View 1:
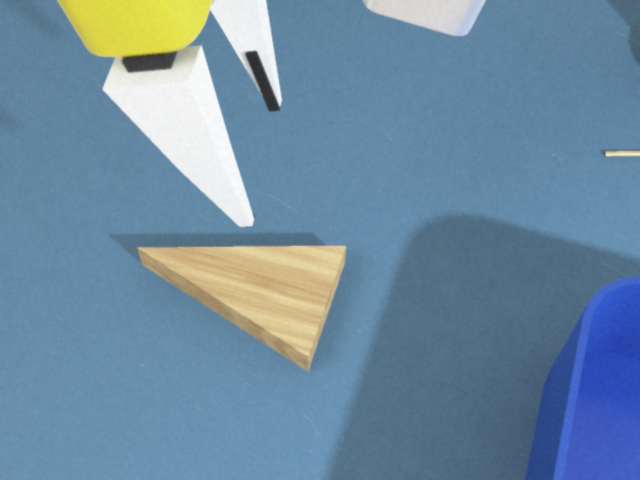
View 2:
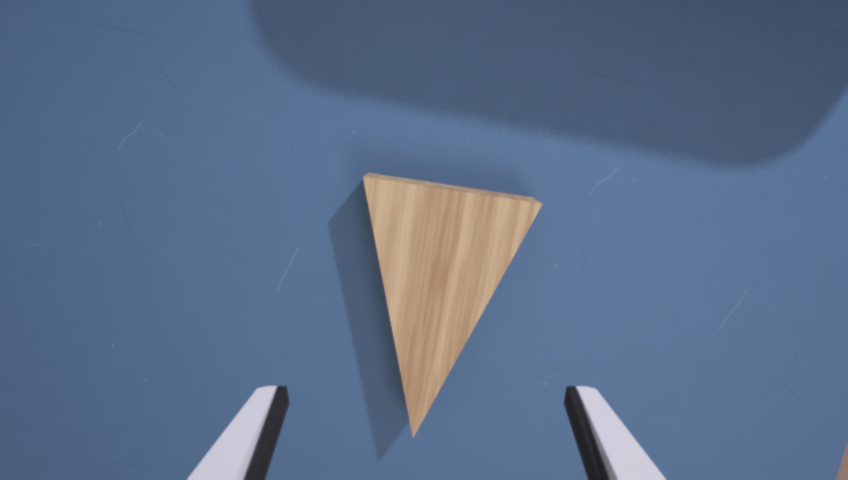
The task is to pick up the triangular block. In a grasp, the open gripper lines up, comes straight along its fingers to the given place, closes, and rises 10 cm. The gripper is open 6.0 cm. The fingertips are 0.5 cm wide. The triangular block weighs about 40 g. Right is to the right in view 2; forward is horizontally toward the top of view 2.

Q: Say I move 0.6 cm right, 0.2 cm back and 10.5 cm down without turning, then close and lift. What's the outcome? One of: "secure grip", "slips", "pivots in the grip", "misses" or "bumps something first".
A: secure grip
